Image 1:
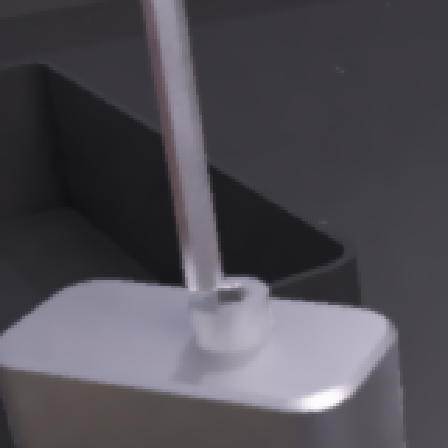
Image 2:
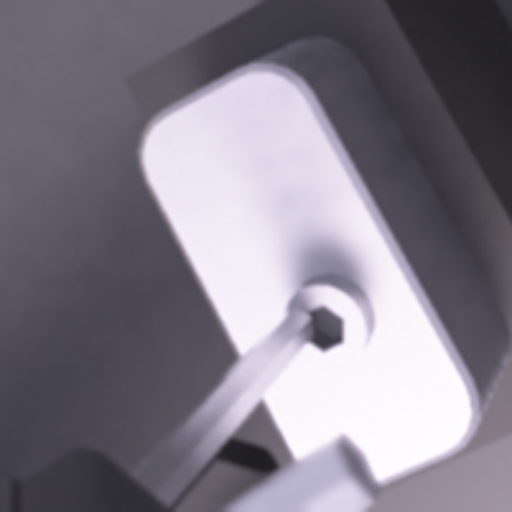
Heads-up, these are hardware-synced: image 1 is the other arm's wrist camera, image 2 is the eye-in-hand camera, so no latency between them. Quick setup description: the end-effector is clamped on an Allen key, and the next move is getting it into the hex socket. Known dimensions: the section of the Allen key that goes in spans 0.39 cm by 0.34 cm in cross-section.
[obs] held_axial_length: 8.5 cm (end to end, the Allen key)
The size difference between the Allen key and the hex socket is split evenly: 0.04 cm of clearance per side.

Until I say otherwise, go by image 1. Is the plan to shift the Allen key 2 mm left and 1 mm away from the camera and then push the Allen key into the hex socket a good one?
Not yet. That move goes the wrong way. Turn the Allen key 6.3° clockwise, as seen from its rear end. Shift the Allen key 2 mm right and 1 mm away from the camera. Then slide it straight in.
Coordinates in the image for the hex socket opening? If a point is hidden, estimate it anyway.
(228, 294)
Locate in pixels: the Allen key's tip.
(205, 286)
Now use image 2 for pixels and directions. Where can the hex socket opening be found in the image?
(323, 328)
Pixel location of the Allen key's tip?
(297, 326)
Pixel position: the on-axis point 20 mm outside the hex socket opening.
(271, 388)
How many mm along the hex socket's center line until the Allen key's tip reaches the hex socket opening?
2 mm
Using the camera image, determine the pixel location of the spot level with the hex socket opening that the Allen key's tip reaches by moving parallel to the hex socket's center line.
(301, 321)
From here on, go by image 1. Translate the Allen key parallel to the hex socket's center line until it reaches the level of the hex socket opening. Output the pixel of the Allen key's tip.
(207, 300)
